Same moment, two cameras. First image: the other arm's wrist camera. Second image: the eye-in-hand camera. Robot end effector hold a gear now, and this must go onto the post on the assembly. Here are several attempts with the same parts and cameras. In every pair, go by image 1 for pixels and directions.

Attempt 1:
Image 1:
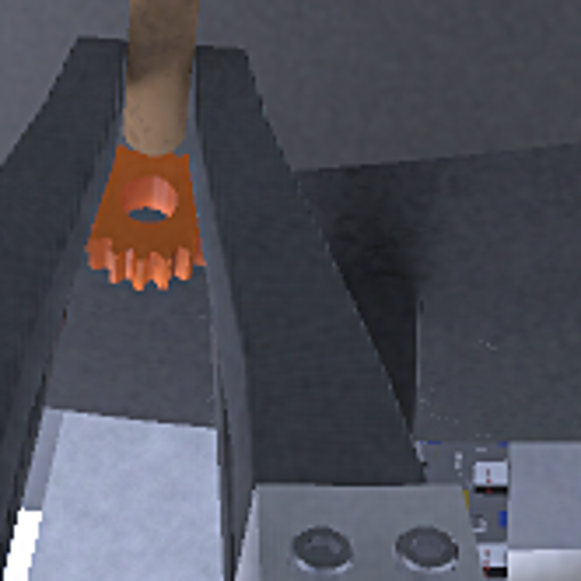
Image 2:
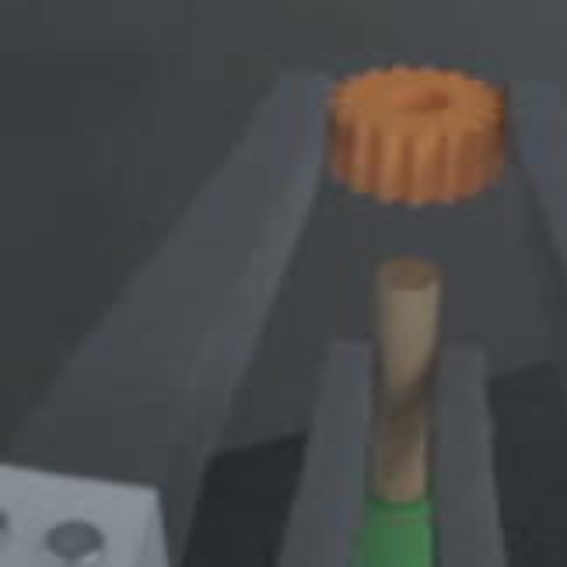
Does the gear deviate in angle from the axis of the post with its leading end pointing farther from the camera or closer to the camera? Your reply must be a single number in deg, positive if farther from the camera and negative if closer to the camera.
0

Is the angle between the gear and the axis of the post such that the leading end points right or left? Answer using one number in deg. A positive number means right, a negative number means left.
0

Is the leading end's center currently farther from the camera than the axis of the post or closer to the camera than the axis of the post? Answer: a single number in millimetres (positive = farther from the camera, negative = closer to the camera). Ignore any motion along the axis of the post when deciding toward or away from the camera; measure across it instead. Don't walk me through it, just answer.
0.0
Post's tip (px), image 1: (154, 131)

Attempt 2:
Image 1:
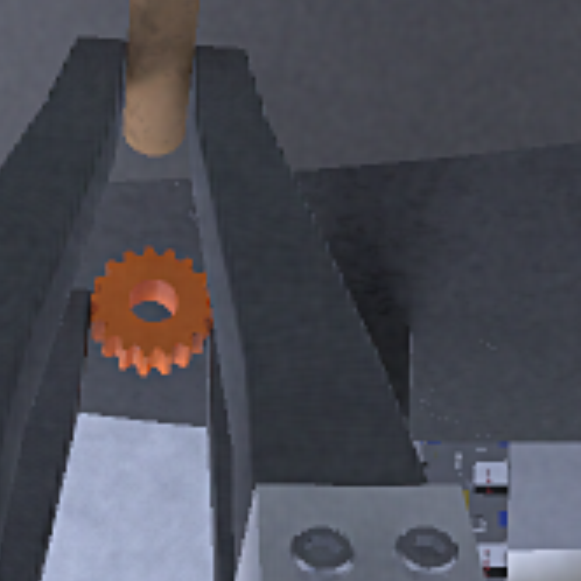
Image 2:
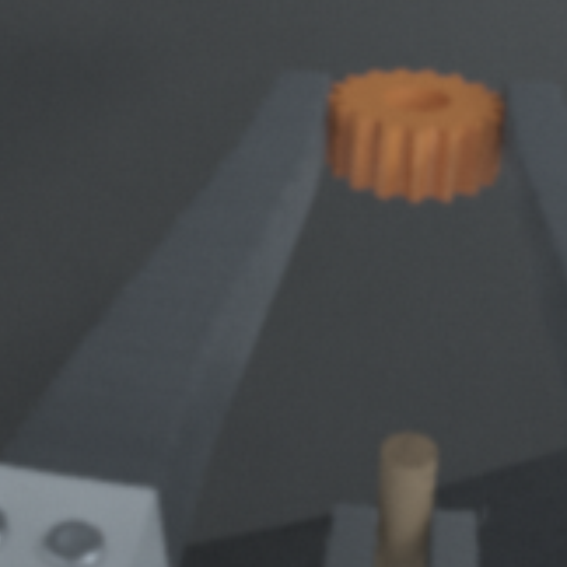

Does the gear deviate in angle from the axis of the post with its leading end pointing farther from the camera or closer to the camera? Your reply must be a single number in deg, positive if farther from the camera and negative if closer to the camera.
-2

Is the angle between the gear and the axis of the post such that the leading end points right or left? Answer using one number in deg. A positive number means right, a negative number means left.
1

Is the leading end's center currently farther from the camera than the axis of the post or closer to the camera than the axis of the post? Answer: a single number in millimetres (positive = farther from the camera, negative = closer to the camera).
-0.4
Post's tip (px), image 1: (154, 131)
